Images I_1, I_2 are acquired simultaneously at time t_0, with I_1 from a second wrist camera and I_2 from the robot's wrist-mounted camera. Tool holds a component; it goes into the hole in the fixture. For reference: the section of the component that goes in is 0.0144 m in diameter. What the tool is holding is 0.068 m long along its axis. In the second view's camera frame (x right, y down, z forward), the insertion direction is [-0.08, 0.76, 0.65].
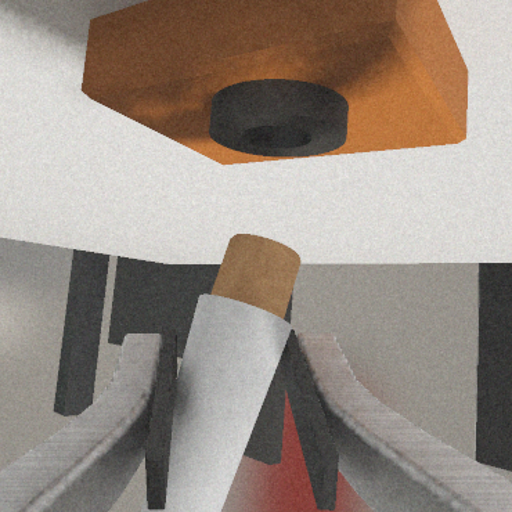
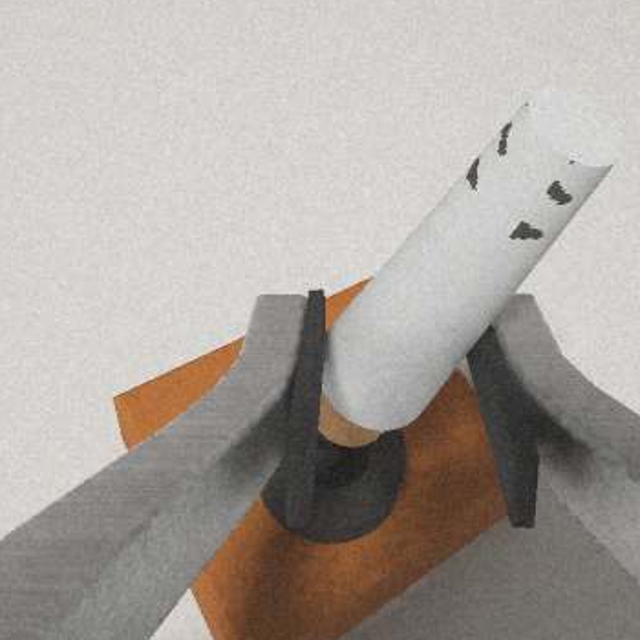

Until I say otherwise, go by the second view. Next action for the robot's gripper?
Tilt the component's rear end 15° to the left and 7° further from the camera, pivoting on its leading end. Shift the component 1.4 mm to the left and 4.6 mm further from the camera. Then push it straight in.
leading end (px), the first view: x=265, y=248
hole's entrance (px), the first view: x=276, y=137
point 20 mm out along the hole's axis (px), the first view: x=269, y=232
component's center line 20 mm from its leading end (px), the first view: x=233, y=347
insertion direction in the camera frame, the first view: [0.09, -0.99, 0.13]
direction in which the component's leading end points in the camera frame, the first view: [0.33, -0.90, 0.27]
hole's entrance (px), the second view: x=331, y=450
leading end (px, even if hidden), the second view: x=346, y=403
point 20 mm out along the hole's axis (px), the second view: x=339, y=391
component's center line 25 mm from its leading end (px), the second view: x=404, y=333
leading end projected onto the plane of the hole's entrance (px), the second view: x=336, y=475
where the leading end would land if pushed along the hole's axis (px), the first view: x=274, y=130
